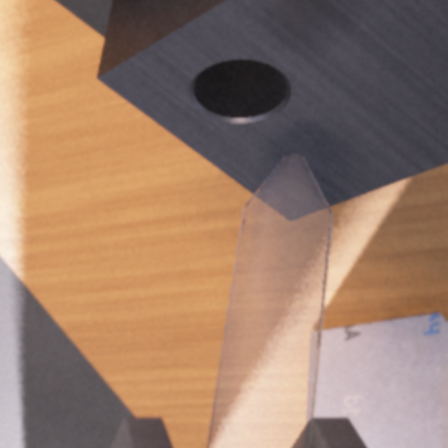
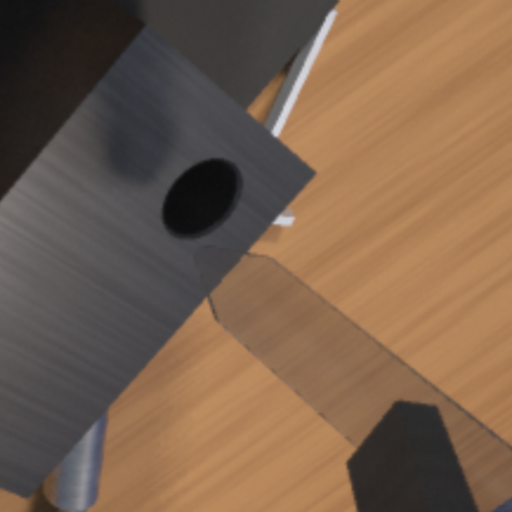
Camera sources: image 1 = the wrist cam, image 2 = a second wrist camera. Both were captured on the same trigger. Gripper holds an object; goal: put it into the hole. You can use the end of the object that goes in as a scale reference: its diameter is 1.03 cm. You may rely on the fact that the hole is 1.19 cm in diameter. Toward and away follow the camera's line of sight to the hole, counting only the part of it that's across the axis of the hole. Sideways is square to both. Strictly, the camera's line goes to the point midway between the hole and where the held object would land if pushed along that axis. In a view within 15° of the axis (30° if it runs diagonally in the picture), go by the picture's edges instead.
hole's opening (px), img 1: (239, 92)
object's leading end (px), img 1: (293, 160)
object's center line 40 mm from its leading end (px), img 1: (260, 430)
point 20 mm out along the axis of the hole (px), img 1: (226, 203)
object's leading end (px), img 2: (202, 253)
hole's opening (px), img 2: (202, 199)
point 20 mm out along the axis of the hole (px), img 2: (293, 279)
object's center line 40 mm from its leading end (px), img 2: (438, 453)
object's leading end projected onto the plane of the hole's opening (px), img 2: (155, 210)
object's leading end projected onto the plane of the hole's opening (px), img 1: (298, 98)

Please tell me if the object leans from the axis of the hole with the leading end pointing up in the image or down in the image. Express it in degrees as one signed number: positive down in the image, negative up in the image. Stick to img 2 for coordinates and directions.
+2

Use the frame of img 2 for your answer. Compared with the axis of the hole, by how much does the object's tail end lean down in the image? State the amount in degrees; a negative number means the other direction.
-2

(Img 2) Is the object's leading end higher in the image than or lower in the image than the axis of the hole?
lower

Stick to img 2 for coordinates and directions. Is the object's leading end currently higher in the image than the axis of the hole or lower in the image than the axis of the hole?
lower

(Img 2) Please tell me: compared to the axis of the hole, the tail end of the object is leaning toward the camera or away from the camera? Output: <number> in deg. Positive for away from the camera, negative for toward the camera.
0

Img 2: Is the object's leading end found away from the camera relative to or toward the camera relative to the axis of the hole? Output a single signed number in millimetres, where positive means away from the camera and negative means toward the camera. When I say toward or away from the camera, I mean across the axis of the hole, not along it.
-5.3

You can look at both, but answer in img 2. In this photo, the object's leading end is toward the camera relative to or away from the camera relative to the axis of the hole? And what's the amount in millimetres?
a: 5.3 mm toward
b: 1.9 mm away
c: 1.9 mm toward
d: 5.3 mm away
a

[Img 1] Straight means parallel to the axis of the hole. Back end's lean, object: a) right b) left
b

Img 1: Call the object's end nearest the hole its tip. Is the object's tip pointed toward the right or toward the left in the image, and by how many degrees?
Toward the right, 2°
